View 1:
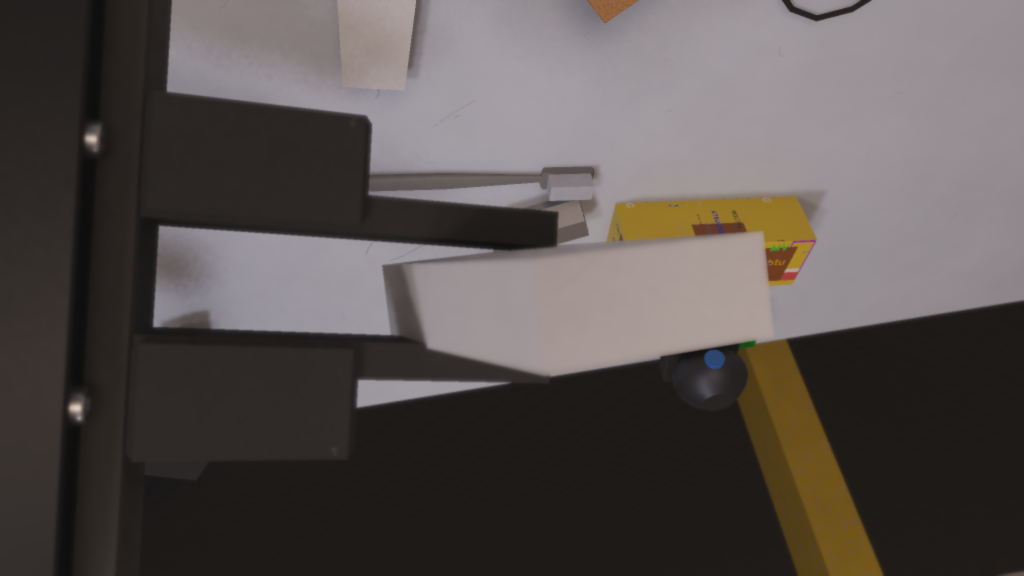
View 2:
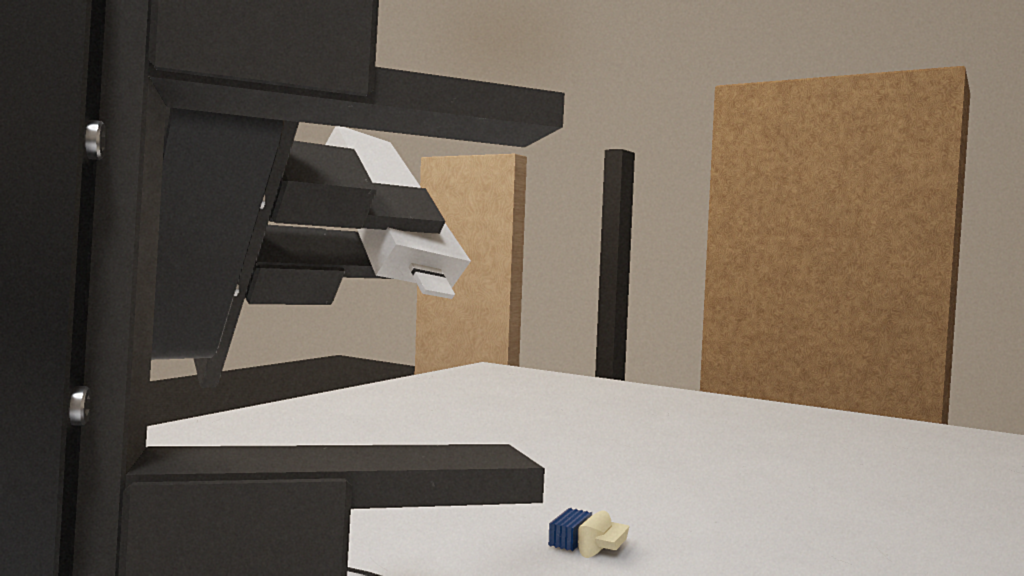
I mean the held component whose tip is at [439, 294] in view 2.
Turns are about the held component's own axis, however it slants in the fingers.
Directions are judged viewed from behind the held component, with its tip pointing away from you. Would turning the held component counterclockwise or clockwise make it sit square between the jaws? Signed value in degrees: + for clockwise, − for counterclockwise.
10
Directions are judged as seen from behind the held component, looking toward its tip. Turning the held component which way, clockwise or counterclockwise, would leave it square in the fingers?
Clockwise
